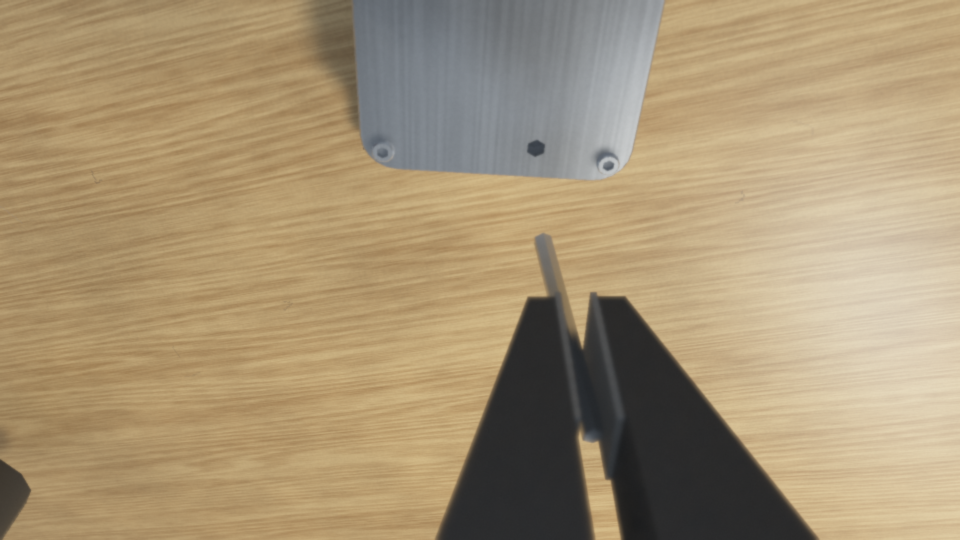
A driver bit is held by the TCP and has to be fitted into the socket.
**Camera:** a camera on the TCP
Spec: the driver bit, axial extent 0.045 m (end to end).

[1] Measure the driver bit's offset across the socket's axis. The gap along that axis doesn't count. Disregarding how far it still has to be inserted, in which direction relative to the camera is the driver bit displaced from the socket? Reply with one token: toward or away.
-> away

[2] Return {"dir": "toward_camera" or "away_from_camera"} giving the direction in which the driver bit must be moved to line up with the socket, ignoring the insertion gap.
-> {"dir": "toward_camera"}

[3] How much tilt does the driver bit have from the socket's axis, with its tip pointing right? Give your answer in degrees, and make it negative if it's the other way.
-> -7

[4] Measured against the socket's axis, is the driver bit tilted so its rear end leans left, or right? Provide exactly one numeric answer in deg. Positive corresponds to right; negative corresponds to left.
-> 7

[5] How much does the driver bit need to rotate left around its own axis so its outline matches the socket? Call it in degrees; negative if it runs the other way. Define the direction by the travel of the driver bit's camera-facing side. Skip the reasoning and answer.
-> -3

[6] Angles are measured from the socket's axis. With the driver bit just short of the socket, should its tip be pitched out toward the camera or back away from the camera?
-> Back away from the camera

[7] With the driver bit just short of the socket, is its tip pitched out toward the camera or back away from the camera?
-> Out toward the camera
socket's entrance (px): [536, 148]
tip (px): [542, 239]
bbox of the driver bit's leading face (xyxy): [534, 232, 550, 245]
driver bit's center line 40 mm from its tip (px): [586, 408]
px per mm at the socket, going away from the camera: 3.8

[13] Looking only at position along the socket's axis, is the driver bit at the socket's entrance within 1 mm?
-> no
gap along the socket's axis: 33.5 mm
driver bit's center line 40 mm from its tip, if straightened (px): [555, 394]
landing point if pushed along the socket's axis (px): [535, 154]
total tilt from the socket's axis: 9 deg
